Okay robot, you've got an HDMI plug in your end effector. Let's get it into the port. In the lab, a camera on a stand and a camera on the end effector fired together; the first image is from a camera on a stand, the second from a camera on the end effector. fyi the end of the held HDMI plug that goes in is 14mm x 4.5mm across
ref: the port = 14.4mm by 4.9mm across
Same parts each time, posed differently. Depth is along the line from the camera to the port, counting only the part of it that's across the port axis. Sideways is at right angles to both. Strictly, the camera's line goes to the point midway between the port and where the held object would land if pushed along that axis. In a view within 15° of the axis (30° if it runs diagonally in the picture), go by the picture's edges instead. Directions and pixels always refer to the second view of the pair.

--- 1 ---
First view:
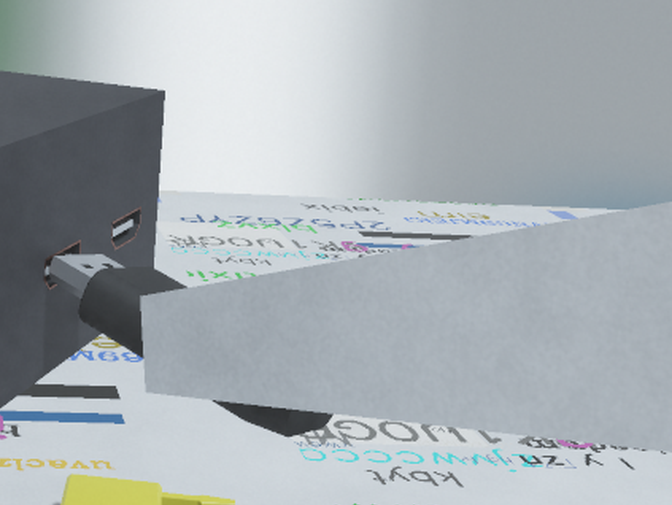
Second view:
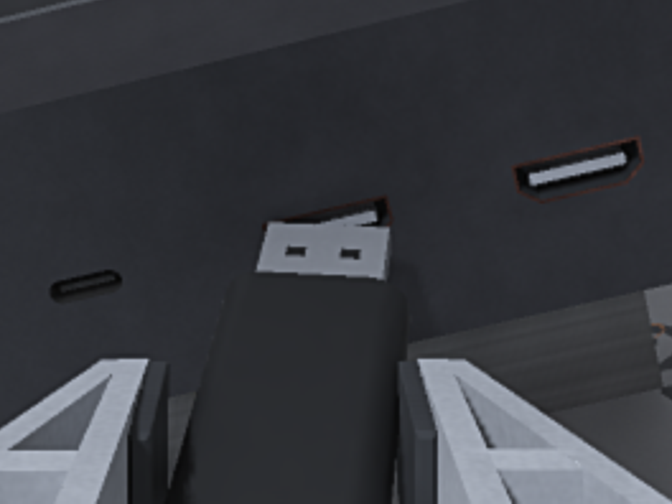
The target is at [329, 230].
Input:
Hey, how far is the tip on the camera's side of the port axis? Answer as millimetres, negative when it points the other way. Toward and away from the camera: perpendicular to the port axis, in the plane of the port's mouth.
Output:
0.0
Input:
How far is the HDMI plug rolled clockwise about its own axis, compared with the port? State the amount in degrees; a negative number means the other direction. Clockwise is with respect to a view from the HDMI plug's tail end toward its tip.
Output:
7.8
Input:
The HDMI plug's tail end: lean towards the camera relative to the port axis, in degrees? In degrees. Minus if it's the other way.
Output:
-16.3
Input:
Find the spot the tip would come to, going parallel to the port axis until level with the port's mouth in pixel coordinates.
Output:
[330, 229]
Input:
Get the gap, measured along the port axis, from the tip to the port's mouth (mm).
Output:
1.7

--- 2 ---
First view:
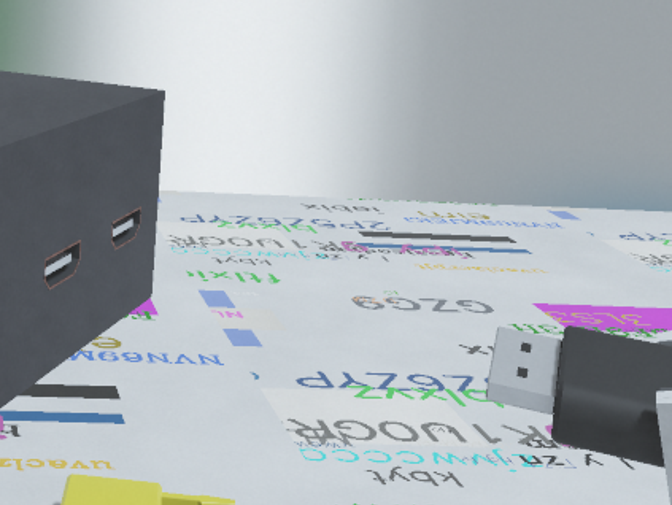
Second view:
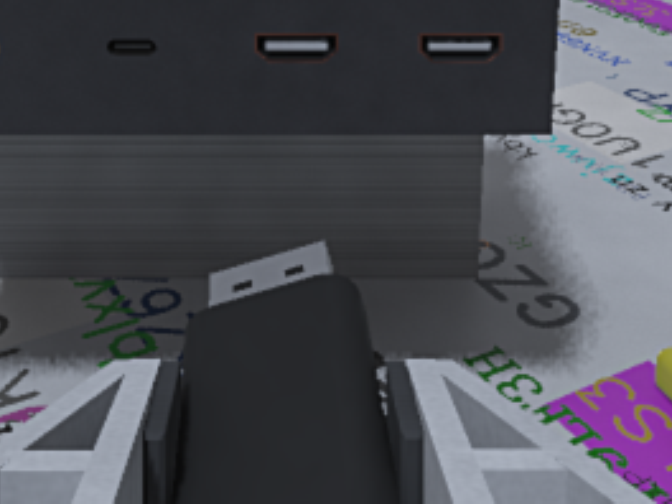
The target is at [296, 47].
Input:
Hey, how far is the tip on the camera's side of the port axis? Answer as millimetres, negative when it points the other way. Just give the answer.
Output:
-2.5
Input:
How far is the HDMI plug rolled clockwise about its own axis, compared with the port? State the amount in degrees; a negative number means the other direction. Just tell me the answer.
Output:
-17.3
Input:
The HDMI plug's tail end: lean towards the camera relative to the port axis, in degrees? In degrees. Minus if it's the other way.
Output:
-3.0
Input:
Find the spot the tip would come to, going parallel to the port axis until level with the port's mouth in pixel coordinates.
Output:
[276, 61]
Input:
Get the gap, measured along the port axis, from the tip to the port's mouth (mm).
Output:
67.7

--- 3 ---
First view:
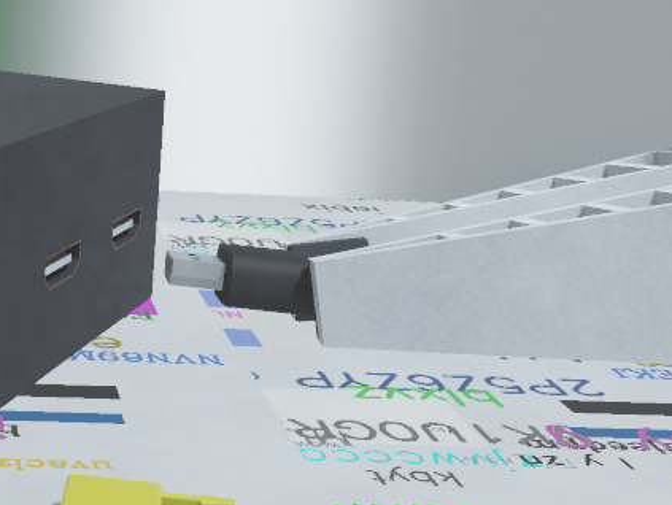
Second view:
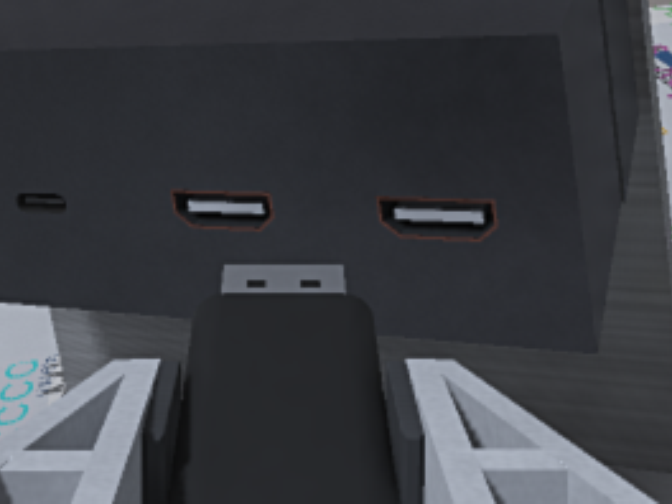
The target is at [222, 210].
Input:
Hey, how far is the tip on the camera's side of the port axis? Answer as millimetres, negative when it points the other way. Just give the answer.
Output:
8.6
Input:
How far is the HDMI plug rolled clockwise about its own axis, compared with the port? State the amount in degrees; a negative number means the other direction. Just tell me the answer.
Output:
9.7
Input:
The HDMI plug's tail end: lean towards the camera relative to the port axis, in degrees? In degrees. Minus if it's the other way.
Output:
13.1
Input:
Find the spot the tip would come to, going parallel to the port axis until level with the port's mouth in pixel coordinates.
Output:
[321, 223]
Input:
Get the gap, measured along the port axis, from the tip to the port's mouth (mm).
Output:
13.4

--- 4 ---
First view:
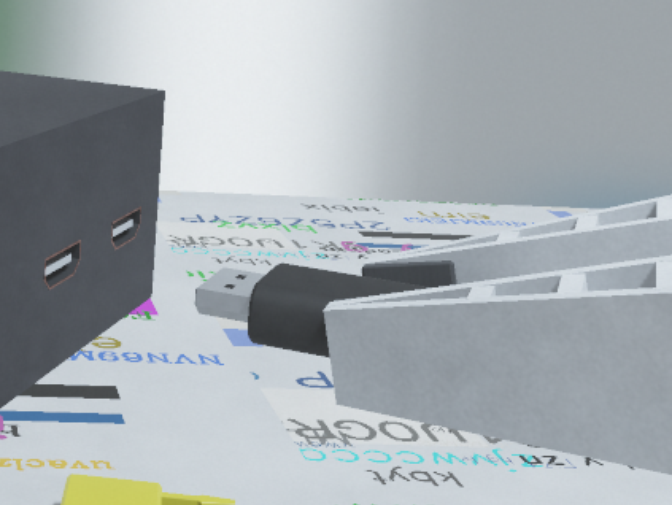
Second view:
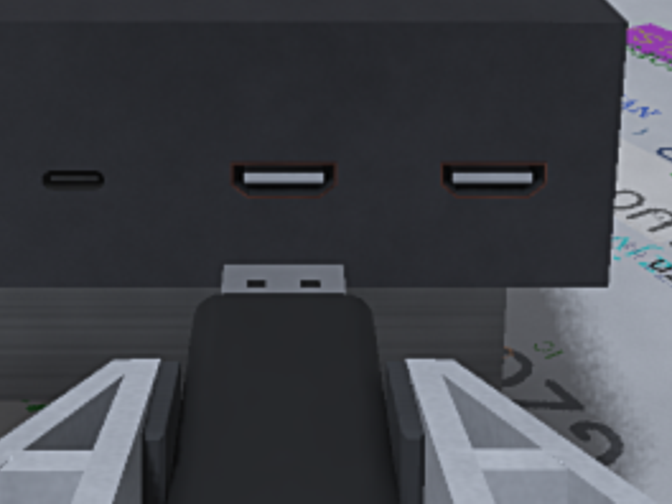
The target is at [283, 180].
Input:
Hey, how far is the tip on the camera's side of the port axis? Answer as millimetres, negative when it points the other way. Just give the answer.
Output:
0.0
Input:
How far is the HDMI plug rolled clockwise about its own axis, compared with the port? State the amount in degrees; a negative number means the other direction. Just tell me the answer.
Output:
0.0
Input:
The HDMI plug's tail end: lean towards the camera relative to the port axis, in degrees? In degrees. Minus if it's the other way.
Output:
0.0
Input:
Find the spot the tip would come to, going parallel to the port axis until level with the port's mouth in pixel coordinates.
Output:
[283, 180]
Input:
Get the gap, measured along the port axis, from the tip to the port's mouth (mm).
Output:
24.7
